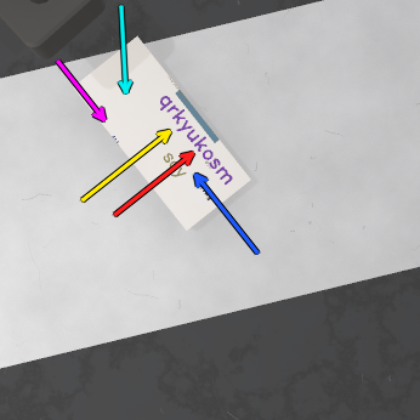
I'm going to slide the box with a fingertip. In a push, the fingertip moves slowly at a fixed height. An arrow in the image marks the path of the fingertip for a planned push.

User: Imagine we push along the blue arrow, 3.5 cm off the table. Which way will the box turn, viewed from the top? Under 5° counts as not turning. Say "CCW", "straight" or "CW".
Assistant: straight
